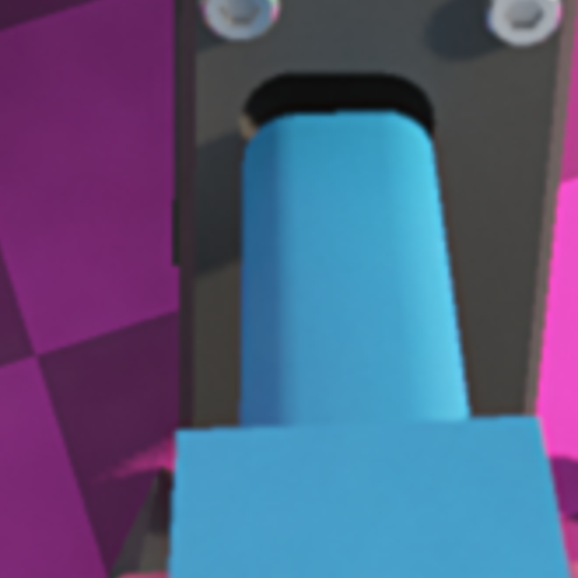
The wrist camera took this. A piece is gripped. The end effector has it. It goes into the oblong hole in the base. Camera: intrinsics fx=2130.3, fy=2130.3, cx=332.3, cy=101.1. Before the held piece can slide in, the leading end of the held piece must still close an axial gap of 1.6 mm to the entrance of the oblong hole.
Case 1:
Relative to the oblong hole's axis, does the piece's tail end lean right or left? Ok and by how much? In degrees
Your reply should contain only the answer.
0°
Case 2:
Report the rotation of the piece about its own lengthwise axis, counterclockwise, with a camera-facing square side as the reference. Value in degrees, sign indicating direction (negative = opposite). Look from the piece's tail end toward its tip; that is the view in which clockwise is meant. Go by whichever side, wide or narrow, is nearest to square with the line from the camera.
-1
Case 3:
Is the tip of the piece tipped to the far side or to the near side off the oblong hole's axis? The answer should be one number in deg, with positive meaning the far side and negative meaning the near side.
-1
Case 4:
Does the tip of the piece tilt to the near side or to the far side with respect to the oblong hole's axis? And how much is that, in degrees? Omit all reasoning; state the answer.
near side, 1°
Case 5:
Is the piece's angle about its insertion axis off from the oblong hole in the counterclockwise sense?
Yes.
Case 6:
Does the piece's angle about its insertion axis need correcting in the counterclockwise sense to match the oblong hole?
No.
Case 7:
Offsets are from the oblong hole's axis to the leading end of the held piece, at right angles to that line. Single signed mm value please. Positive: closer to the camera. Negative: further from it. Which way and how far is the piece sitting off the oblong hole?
-3.3
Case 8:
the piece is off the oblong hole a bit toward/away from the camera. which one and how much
away, 3.3 mm
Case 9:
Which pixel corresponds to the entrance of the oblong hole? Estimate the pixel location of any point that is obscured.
(338, 122)
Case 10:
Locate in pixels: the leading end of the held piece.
(338, 161)
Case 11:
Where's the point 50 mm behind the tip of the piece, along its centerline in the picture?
(359, 511)
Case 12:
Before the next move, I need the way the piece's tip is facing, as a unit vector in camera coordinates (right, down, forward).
[-0.03, -0.49, 0.87]
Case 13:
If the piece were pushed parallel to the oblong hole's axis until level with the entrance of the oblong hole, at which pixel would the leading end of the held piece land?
(337, 152)
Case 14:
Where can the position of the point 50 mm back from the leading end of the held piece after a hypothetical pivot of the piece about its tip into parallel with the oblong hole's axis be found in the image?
(364, 501)
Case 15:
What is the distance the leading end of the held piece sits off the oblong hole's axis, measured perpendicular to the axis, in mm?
3.3 mm
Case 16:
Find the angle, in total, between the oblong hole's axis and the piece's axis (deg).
1°
